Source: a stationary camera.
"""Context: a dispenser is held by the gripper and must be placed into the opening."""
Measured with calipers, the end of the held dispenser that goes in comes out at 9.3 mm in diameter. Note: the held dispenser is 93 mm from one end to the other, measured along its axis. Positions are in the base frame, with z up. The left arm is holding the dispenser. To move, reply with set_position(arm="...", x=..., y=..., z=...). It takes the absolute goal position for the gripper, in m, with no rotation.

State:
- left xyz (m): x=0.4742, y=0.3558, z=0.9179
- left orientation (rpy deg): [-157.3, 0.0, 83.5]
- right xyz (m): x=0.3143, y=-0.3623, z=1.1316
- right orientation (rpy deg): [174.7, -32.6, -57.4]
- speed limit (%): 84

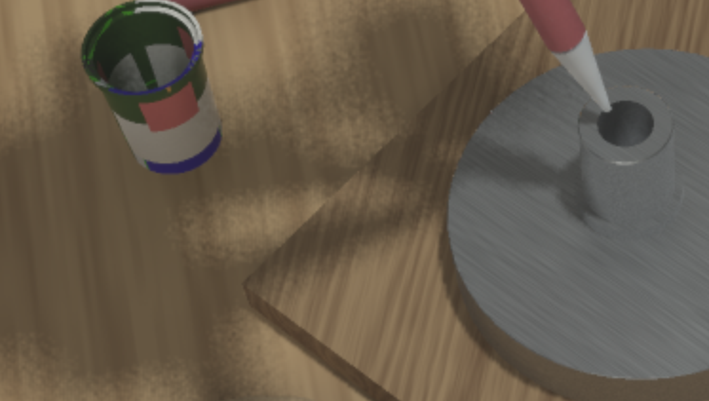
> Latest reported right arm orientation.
[174.7, -32.6, -57.4]
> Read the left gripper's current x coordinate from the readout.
0.4742
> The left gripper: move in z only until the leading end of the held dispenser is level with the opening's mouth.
set_position(arm="left", x=0.4742, y=0.3558, z=0.9126)
